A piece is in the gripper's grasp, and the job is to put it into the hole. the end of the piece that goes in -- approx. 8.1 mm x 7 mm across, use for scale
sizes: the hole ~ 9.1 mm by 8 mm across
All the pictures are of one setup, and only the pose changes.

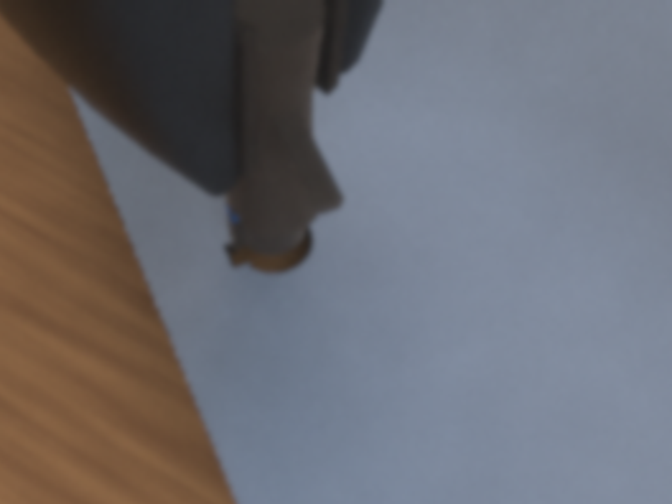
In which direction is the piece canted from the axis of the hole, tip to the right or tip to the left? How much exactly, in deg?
0 deg
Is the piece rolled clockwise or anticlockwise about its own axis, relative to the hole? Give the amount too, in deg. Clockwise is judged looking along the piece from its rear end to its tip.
0 deg
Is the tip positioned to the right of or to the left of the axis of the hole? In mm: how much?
left, 0.1 mm
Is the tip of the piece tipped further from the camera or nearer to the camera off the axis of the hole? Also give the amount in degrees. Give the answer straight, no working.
0 deg
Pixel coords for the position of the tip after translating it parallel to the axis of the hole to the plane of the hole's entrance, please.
(272, 241)

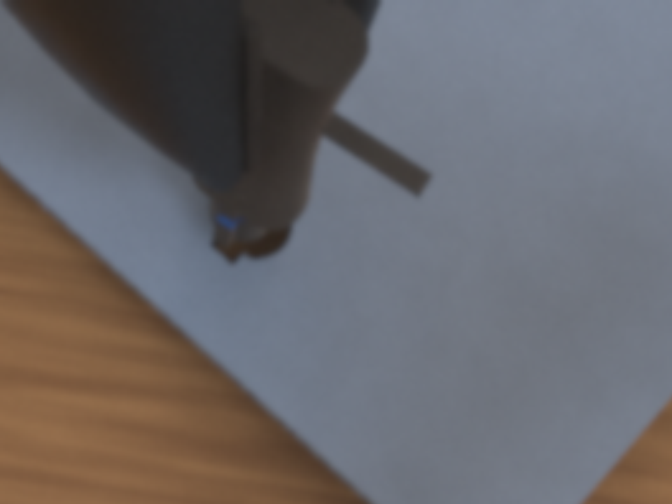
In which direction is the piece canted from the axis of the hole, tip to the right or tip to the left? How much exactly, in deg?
left, 2 deg
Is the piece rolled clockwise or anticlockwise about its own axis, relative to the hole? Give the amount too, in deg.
anticlockwise, 11 deg
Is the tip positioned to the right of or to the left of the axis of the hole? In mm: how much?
left, 1.6 mm
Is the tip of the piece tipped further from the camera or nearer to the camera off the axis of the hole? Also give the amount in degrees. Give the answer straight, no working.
nearer, 5 deg
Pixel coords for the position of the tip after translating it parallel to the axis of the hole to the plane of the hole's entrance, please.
(239, 216)

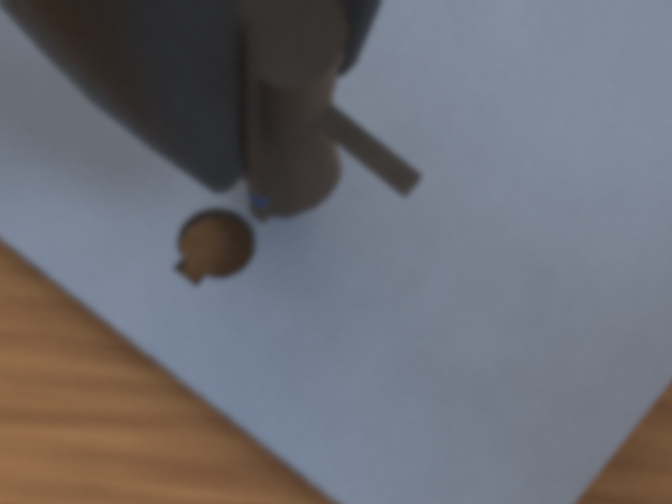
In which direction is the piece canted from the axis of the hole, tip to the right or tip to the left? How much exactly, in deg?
right, 5 deg
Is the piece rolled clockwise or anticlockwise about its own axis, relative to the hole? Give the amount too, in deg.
clockwise, 2 deg
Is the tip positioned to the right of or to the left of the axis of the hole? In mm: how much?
right, 7.3 mm
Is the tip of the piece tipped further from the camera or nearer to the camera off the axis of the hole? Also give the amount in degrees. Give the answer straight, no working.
further, 7 deg
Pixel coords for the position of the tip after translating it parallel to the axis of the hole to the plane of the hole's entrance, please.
(284, 193)

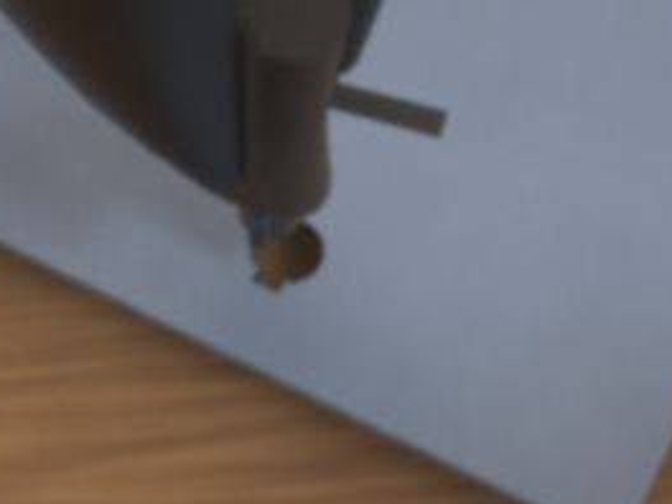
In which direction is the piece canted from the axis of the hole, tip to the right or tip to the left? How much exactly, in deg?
right, 1 deg
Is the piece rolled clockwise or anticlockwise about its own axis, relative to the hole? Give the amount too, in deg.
anticlockwise, 11 deg
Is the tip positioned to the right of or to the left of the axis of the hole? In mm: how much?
left, 2.2 mm
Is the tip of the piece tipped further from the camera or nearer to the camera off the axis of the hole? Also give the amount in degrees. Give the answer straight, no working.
further, 2 deg
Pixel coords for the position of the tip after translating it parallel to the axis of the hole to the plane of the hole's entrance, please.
(268, 240)
